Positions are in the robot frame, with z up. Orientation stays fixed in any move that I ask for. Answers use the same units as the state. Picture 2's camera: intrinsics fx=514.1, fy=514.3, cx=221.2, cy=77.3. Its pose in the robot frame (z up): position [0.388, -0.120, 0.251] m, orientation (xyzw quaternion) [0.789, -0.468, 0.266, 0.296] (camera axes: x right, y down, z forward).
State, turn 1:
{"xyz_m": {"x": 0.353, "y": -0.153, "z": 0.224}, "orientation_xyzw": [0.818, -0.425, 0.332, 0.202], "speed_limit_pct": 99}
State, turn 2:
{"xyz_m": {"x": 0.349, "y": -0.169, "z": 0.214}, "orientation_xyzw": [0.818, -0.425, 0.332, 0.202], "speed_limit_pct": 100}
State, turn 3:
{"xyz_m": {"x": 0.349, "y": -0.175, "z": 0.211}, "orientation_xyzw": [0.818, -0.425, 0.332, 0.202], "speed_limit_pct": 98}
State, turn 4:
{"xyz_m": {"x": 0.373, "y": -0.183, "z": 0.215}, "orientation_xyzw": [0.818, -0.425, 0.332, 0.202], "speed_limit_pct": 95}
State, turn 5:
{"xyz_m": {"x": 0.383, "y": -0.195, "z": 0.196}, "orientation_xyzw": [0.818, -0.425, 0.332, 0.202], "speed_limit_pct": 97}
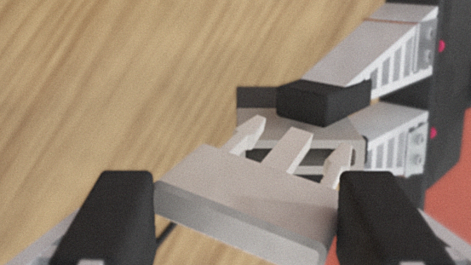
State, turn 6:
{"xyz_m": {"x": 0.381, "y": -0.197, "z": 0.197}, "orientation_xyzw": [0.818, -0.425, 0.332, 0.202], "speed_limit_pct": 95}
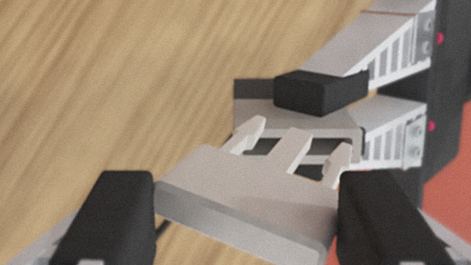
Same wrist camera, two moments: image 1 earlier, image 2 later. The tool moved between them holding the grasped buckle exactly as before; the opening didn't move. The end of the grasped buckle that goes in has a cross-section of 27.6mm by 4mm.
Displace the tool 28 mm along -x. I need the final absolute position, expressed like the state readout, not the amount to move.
{"x": 0.353, "y": -0.197, "z": 0.197}
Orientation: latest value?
[0.818, -0.425, 0.332, 0.202]
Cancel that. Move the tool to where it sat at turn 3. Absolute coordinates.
{"x": 0.349, "y": -0.175, "z": 0.211}
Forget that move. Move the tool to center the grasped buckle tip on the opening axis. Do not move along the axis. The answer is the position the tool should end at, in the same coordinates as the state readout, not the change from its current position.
{"x": 0.377, "y": -0.199, "z": 0.197}
